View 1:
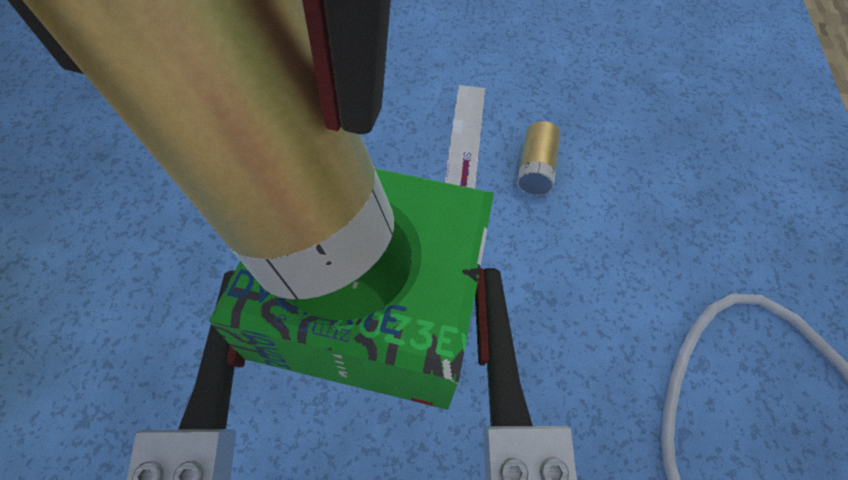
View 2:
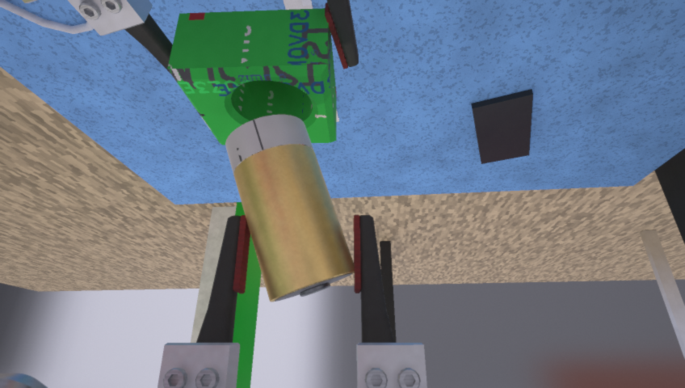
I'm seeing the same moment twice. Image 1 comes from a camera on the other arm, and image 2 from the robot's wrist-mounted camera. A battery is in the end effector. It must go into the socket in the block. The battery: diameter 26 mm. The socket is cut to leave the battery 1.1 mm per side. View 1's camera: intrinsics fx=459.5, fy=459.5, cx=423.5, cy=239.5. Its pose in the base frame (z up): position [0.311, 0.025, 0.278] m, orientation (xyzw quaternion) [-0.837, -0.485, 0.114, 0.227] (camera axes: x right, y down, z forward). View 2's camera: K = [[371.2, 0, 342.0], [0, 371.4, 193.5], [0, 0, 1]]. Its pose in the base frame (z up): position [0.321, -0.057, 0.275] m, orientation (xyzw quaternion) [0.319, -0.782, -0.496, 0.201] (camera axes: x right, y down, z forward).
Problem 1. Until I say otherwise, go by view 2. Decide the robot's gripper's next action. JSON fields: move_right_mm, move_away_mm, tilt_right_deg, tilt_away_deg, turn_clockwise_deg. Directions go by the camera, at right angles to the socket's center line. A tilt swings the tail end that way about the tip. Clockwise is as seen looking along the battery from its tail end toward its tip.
{"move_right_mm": 1.3, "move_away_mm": 5.7, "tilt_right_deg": -20, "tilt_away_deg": -1, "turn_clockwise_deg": 0}
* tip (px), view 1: [324, 239]
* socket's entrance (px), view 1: [344, 253]
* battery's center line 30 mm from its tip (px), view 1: [230, 84]
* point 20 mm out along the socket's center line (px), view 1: [332, 192]
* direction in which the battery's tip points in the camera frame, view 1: [0.25, 0.67, 0.70]
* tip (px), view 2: [266, 136]
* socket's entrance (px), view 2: [272, 110]
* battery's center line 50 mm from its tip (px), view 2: [314, 287]
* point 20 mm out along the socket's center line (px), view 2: [267, 161]
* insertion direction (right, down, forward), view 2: [0.00, -0.93, 0.37]
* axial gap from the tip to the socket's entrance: 13.9 mm
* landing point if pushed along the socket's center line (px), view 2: [269, 100]
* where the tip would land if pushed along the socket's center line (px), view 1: [333, 276]
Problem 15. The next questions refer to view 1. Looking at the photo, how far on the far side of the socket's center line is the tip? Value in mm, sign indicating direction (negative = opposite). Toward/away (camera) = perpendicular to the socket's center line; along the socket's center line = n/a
-4.9
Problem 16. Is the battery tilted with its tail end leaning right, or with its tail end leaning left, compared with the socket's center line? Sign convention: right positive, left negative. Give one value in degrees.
-13.3
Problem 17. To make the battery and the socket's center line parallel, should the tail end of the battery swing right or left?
right
